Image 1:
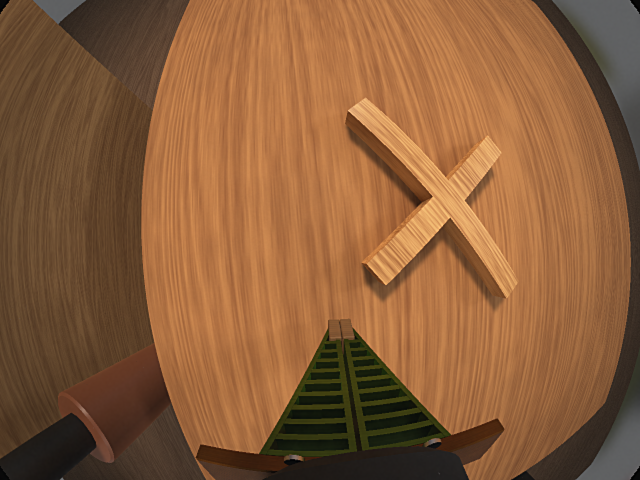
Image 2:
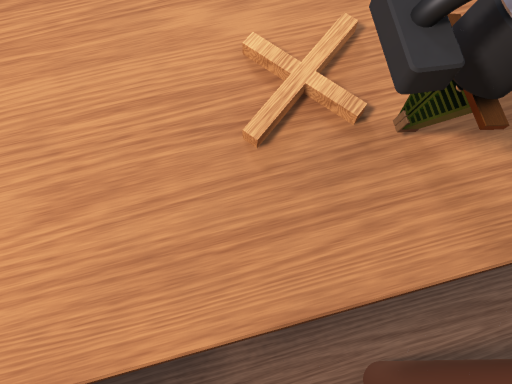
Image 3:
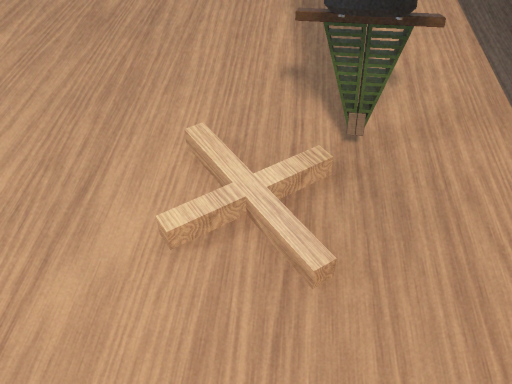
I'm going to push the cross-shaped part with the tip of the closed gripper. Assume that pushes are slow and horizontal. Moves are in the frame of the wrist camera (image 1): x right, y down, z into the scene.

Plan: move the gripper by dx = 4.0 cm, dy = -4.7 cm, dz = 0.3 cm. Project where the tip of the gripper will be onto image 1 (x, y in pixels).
(413, 246)

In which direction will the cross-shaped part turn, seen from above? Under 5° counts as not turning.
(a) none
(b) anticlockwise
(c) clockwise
a

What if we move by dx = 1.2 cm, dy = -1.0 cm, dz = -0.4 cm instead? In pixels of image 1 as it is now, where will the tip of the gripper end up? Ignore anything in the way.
(362, 318)
